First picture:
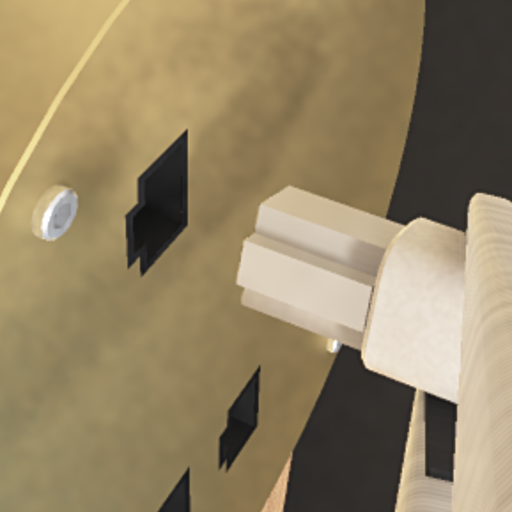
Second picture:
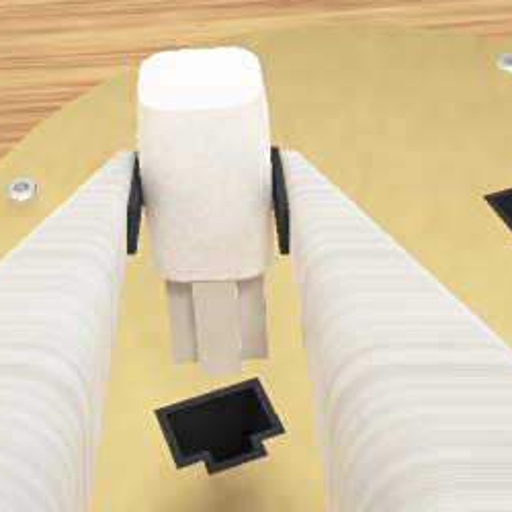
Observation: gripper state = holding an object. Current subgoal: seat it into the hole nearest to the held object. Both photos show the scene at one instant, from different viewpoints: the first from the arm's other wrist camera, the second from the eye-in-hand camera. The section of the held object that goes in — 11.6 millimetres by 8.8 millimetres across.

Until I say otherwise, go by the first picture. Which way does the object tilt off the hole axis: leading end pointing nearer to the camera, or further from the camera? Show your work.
If it were straight, the object would be seen about 71° from end-on
It's seen about 69° from end-on
Its rear end leans 71 - 69 = 2° nearer to the camera, so its leading end points further from the camera
=> Further
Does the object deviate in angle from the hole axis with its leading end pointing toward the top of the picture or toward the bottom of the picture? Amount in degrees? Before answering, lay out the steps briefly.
Leading end at (263, 243)
20 mm back along its center line: (434, 306)
If it were straight, that would be at (434, 310)
The difference has a component of 4.3 px toward the top of the picture
At about 10.03 px/mm, that's 4.3 / 10.03 = 0.4 mm
Its rear end leans asin(0.4 / 20) = 1° that way, so its leading end points toward the bottom of the picture
=> Down, 1°
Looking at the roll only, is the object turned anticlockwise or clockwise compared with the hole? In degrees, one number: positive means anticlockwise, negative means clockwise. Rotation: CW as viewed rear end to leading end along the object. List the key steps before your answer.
Across its leading end, its midline runs from (254, 291) to (273, 193)
Matched to the hole, that would run from (264, 282) to (263, 202)
So it's rolled about 20° clockwise
=> -20
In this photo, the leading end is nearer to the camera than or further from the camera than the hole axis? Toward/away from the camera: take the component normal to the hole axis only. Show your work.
The first picture: leading end at (263, 243), hole at (163, 203)
The second picture: leading end at (220, 341), hole at (219, 421)
Let g be the gap along the axis, d the offset away from the first picture's camera, and s the offset downward in the first picture
s ≈ 0.1 mm
In the first picture it looks 11.5 mm out along the axis: 0.91 g + 0.41 d = 11.5
In the second picture it looks 0.6 mm across the axis (right is positive): 0.5 d + 0.87 s = 0.6
Solving: g = 12.2 mm, d = 1.0 mm
=> Further
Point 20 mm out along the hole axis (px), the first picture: (327, 267)
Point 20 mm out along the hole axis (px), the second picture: (214, 296)
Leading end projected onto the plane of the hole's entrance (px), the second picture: (223, 415)
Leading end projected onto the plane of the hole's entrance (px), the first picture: (167, 205)
